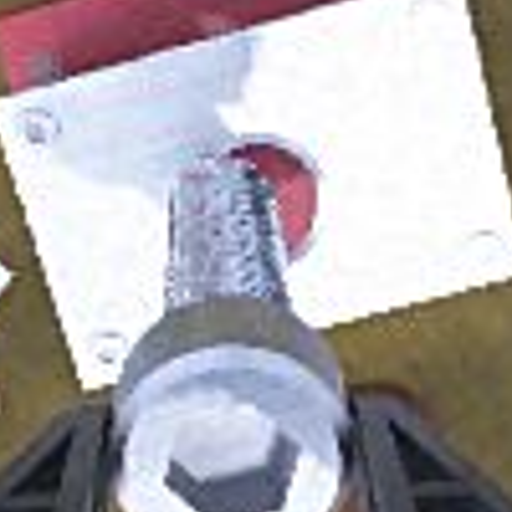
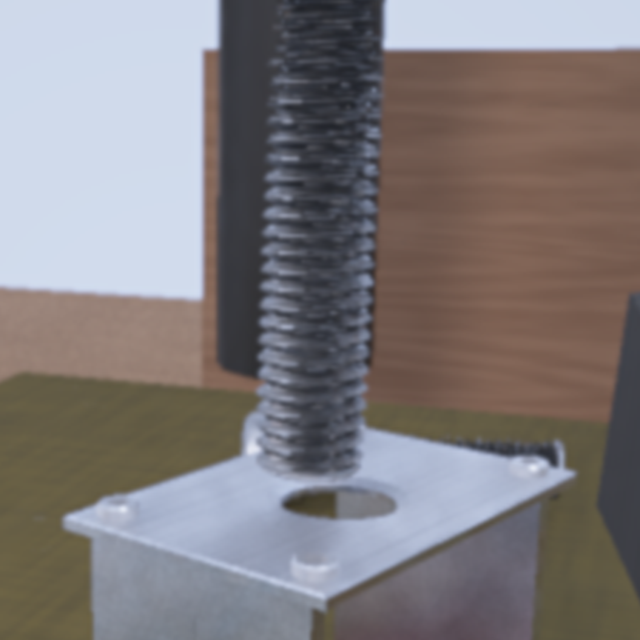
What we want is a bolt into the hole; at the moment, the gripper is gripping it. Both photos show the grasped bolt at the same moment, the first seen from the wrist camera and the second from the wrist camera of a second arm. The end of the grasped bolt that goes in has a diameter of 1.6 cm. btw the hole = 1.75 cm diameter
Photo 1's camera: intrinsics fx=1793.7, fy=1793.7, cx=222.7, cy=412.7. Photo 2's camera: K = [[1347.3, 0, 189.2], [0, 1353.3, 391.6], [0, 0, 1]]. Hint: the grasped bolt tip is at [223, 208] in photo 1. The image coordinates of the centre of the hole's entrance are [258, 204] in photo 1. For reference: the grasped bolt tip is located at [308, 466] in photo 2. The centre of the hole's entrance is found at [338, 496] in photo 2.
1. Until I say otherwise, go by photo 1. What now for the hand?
Move the bolt 5.1 mm right and 1.3 mm away from the camera. Then push it straight in.
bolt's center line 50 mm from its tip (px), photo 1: [228, 341]
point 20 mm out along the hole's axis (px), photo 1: [262, 245]
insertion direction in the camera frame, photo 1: [-0.01, -0.39, 0.92]
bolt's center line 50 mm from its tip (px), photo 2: [323, 119]
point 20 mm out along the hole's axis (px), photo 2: [342, 365]
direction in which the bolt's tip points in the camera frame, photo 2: [-0.02, 0.97, 0.26]
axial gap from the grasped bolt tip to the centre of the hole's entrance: 5.4 mm
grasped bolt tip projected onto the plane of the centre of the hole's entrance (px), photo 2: [307, 501]
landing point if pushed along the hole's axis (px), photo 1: [223, 197]
